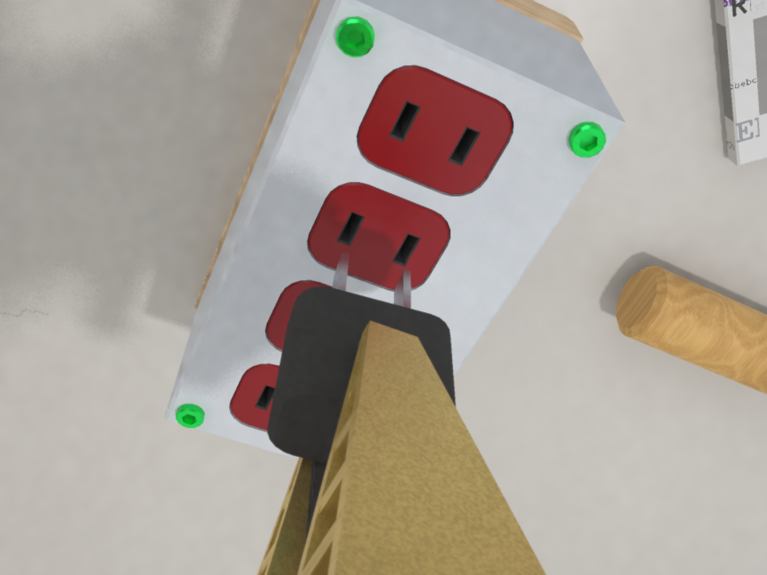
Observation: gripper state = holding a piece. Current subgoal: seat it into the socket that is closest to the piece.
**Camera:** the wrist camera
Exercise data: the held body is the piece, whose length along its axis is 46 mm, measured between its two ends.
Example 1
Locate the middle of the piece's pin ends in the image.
(372, 272)
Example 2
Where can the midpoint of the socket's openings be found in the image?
(378, 239)
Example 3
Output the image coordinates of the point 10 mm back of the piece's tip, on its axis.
(370, 302)
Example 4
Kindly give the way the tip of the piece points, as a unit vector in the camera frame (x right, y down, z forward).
[0.02, -0.57, 0.82]
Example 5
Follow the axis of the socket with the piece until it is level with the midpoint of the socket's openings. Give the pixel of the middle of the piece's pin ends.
(372, 246)
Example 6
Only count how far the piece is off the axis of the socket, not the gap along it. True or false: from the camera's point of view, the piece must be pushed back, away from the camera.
False
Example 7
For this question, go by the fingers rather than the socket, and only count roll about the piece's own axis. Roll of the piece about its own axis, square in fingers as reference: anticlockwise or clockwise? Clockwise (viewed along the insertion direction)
Anticlockwise
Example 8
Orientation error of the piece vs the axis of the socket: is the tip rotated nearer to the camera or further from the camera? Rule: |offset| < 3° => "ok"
ok
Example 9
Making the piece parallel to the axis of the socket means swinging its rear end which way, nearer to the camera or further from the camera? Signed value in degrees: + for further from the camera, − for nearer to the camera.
1
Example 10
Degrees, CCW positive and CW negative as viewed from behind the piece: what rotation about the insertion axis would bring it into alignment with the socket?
-7°
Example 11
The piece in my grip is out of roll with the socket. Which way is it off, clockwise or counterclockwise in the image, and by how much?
Counterclockwise, by 7°.
